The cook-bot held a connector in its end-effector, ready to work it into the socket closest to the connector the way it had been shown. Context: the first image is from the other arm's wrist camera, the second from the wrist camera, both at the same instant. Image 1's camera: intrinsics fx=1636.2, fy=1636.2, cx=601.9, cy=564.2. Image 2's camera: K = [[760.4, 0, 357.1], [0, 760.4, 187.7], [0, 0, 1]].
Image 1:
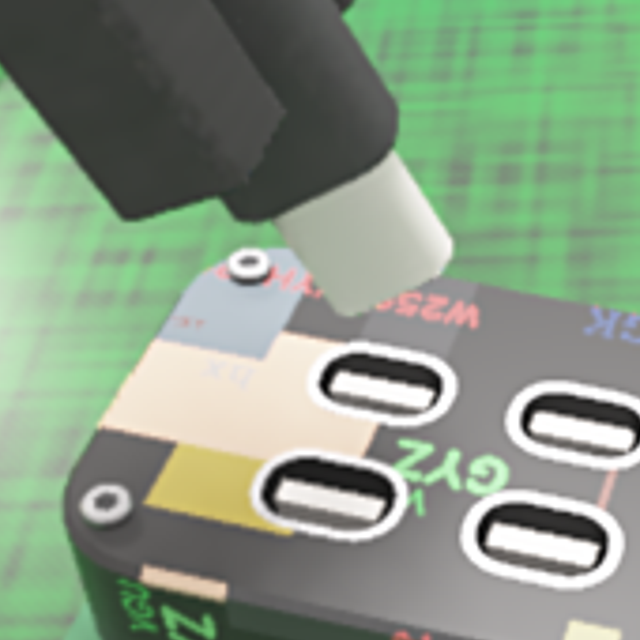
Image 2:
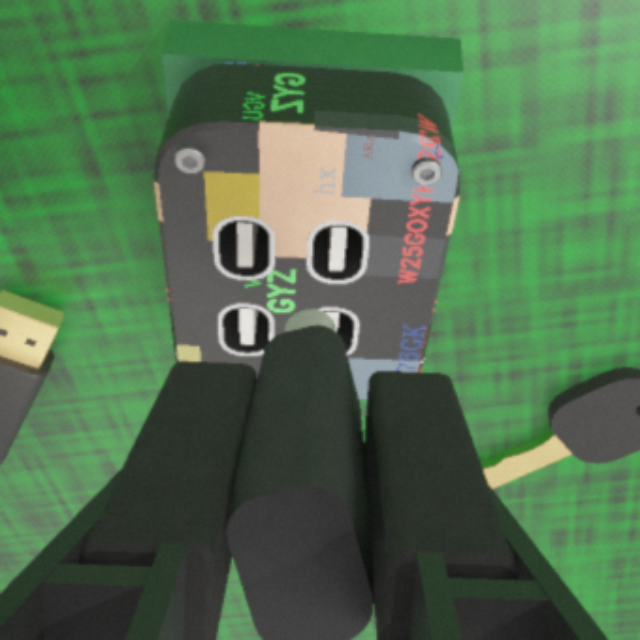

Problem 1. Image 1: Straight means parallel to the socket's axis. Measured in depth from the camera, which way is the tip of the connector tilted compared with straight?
Toward the camera
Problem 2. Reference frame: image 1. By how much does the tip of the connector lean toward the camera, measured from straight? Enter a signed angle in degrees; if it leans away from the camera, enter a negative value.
9.9°
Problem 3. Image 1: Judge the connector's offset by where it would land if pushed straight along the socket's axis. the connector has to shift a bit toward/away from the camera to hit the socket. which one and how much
away, 3.8 mm
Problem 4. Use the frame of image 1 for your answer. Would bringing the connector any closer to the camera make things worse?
Yes
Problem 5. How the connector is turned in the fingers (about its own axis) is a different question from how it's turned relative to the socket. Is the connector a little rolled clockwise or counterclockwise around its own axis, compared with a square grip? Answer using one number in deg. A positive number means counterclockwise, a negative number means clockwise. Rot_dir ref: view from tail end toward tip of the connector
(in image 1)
17.7
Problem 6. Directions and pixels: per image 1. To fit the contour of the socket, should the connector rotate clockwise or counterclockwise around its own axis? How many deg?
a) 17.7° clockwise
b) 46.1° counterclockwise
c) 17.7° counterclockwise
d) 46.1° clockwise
a
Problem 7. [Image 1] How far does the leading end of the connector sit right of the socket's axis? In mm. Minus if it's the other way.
1.7
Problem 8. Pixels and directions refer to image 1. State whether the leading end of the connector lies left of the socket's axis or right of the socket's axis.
right
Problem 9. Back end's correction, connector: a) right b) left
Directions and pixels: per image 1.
a
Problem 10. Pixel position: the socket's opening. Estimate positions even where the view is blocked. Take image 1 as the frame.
(381, 384)
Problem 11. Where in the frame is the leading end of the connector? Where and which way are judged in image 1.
(393, 277)
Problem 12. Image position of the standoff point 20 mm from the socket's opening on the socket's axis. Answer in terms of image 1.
(367, 203)
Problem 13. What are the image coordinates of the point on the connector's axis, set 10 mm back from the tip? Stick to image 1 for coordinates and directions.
(327, 179)
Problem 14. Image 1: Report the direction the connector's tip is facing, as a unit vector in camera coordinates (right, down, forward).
[0.43, 0.65, 0.63]
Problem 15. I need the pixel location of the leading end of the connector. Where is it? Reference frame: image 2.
(314, 347)
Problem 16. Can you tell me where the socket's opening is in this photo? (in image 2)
(337, 253)
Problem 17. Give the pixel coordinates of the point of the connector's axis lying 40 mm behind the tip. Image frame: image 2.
(303, 531)
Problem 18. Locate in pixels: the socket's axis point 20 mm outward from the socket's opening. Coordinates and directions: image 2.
(337, 361)
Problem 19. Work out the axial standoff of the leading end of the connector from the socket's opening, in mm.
15.4 mm
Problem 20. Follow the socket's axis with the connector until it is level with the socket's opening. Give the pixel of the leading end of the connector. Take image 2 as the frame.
(317, 266)
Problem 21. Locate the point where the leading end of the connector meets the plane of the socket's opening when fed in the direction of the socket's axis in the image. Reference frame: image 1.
(402, 412)
